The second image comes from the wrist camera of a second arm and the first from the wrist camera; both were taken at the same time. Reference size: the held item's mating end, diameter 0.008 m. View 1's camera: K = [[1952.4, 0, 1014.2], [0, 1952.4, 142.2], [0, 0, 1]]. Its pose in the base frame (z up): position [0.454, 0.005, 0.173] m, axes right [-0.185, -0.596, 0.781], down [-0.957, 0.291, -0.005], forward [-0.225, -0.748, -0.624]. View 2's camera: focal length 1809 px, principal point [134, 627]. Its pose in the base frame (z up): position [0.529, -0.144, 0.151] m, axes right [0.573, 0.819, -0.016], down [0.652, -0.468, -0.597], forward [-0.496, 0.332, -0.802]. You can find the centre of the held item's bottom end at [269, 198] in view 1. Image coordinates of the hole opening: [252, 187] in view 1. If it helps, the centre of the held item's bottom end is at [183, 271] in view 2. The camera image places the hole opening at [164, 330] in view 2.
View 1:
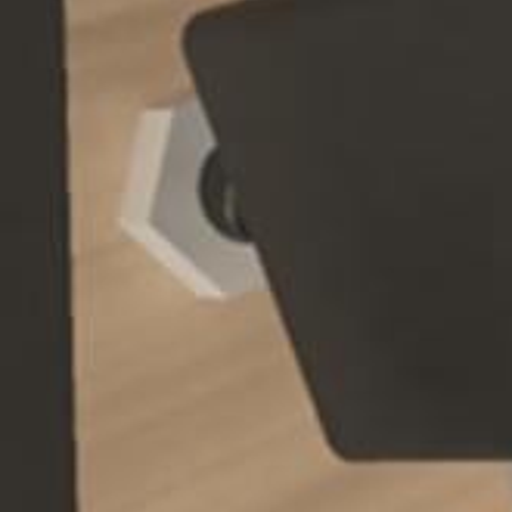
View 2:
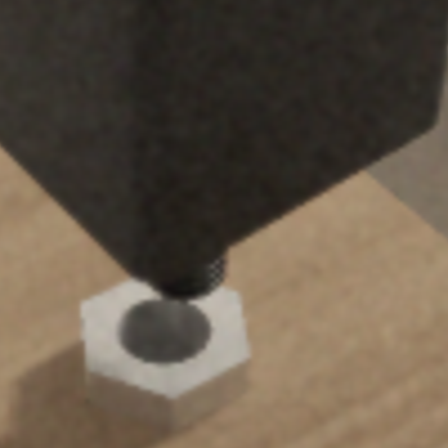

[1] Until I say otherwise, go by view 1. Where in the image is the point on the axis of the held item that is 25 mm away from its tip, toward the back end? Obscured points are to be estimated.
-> [480, 167]
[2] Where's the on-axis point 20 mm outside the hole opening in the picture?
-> [402, 189]
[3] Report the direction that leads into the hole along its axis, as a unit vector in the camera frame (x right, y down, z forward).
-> [-0.78, 0.00, 0.62]
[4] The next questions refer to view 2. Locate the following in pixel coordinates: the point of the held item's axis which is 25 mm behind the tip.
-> [185, 57]
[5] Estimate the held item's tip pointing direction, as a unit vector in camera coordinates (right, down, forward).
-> [0.02, 0.51, 0.86]
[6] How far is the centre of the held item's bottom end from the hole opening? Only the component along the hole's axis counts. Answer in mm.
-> 6.1 mm
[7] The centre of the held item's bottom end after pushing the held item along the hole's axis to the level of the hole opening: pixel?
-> [183, 320]
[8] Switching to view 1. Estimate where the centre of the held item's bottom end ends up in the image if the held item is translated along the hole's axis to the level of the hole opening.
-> [226, 197]
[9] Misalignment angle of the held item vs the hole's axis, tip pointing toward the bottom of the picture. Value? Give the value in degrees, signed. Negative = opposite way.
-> 6
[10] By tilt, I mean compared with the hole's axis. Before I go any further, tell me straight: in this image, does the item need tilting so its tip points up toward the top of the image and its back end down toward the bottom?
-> Yes
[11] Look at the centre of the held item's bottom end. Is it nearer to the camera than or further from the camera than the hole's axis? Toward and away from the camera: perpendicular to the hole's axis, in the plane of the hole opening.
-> nearer
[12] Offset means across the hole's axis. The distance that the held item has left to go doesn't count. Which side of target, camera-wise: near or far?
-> Near.
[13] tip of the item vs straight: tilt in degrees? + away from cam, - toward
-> -2°
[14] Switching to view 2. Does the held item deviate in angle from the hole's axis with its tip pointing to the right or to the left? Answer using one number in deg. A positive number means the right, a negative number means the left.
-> 0
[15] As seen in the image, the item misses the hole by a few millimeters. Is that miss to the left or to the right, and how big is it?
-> To the right, 1.8 mm
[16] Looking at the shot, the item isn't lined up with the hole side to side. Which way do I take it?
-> Left
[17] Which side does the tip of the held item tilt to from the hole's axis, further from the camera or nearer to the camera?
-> further
